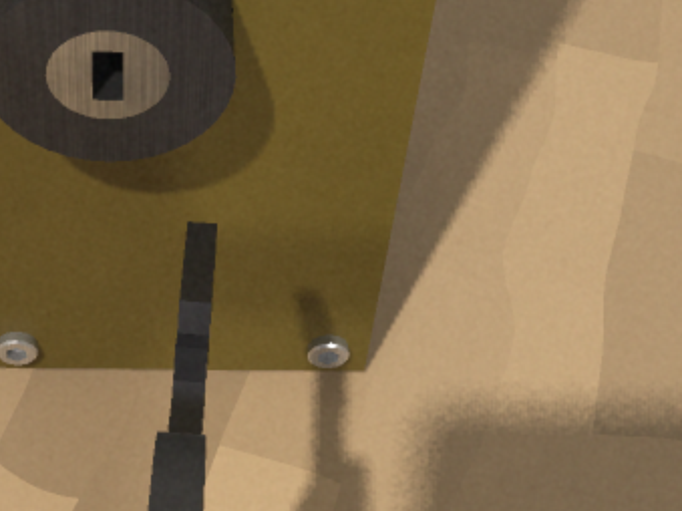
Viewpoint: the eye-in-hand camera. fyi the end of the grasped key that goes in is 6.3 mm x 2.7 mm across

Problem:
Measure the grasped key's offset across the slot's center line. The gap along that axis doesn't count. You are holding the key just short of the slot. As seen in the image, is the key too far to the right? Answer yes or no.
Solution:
Yes
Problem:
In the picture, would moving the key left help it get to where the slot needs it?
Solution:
Yes
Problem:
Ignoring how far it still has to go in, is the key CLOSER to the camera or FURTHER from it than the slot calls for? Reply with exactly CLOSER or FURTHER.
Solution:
FURTHER
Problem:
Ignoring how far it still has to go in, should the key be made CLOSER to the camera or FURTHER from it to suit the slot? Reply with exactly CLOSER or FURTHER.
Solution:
CLOSER
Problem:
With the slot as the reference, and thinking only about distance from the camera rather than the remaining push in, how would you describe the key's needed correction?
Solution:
Closer to the camera
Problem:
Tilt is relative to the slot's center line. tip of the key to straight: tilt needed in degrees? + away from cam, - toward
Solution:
+6°
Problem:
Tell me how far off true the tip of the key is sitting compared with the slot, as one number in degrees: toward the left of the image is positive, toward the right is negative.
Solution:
-5°
